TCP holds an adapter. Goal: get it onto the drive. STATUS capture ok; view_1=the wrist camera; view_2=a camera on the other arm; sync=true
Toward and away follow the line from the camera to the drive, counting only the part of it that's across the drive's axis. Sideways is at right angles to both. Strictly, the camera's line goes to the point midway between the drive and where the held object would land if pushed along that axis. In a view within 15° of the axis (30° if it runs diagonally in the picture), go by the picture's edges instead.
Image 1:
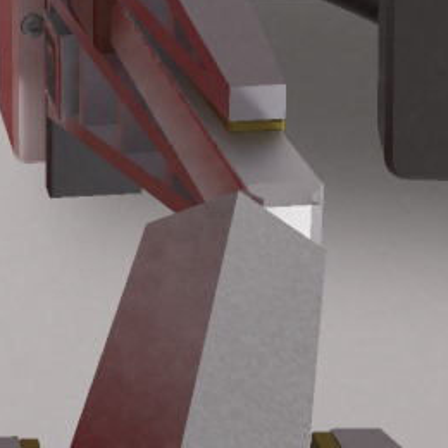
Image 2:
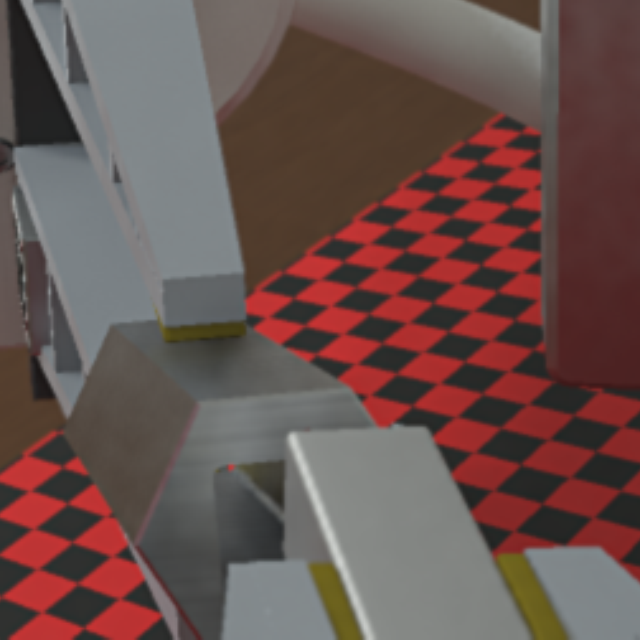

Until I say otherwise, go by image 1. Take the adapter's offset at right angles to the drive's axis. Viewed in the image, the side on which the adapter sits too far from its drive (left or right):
Left

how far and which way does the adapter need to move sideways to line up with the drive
8 mm right

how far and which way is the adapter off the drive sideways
8 mm left

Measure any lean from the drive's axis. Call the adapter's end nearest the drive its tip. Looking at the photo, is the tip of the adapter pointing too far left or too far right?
It's pointing too far right.

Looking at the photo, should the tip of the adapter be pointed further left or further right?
It should be pointed further left.

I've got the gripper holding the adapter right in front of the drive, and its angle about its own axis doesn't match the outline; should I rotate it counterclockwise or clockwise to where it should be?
Rotate it 2° counterclockwise.
